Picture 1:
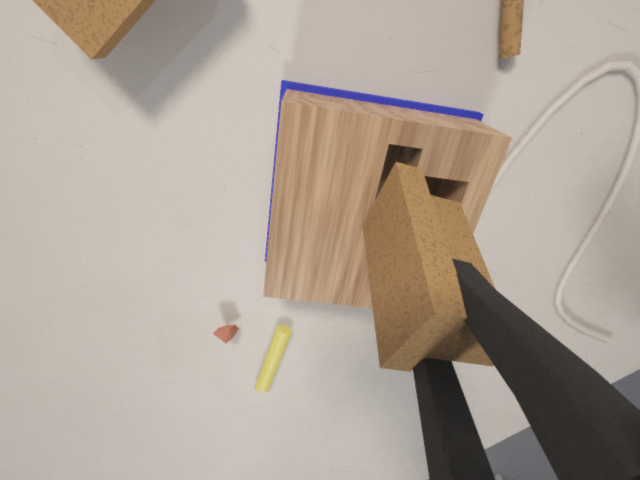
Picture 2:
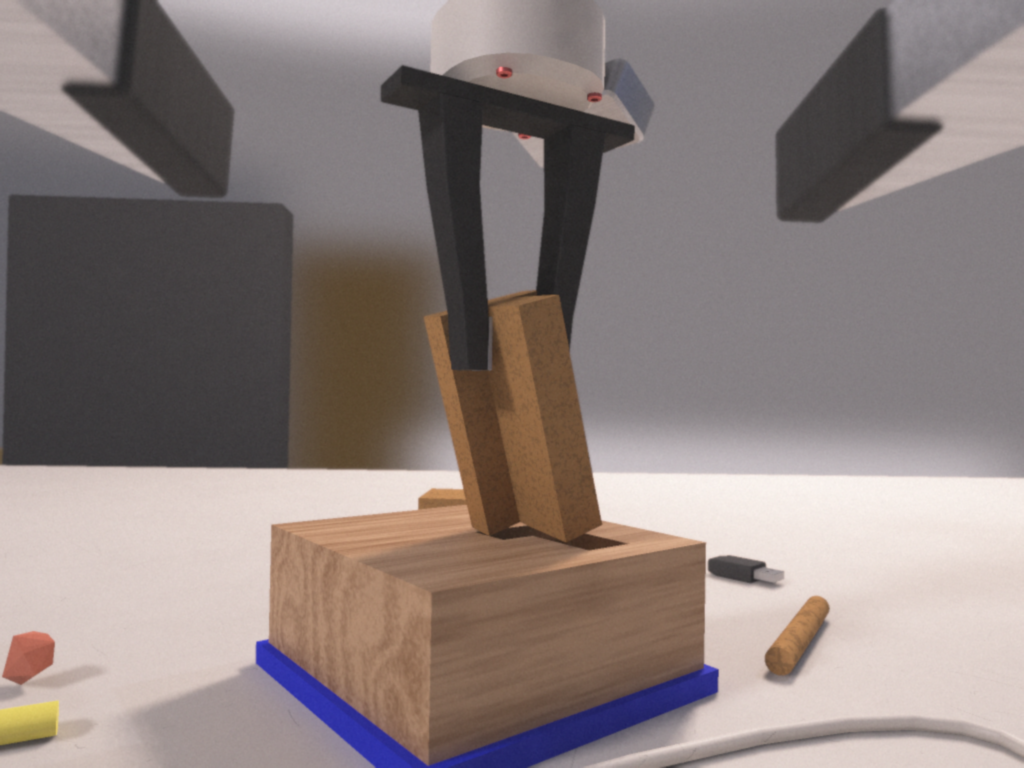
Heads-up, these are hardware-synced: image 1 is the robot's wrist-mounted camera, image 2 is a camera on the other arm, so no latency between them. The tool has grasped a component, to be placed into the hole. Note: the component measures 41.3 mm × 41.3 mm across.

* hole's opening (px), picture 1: (420, 193)
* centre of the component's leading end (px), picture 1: (415, 204)
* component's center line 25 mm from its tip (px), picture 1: (425, 241)
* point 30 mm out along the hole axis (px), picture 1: (439, 219)
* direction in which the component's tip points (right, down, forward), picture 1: [-0.01, -0.73, 0.68]
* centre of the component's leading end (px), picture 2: (549, 519)
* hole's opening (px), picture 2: (563, 535)
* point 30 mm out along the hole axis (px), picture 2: (565, 450)
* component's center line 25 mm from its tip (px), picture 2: (535, 452)
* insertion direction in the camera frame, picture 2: [-0.02, 1.00, -0.01]
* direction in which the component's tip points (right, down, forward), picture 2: [0.20, 0.96, 0.20]
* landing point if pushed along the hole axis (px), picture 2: (549, 535)
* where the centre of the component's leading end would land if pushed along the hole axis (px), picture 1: (412, 200)
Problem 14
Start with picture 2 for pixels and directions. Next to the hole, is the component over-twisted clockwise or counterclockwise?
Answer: clockwise
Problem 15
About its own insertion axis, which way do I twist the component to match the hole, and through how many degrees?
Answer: Counterclockwise, through 8 degrees.
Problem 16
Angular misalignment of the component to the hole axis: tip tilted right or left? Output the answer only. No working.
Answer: right
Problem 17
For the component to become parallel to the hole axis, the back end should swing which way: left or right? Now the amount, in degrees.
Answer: 12° right
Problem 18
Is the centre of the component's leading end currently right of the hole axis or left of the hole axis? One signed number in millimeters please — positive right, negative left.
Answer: -5.1
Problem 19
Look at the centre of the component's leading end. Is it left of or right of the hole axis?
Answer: left
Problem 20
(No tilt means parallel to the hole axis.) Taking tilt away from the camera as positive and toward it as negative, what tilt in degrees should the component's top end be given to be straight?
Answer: +13°
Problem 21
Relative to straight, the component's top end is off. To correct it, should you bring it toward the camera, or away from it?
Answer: away
